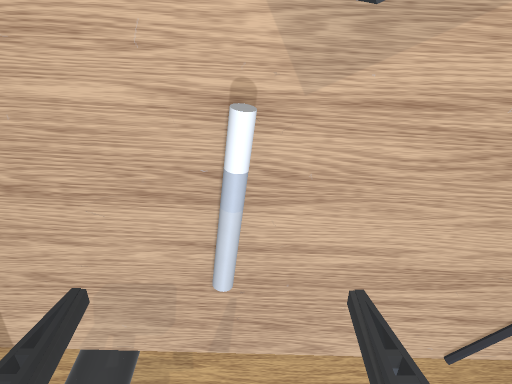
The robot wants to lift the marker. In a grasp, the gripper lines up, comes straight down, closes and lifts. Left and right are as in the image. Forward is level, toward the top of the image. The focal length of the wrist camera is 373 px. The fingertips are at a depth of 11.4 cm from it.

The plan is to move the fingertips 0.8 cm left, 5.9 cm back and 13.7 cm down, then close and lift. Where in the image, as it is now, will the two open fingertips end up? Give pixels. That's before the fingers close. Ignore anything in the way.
(170, 213) and (283, 214)

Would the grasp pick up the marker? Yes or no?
Yes
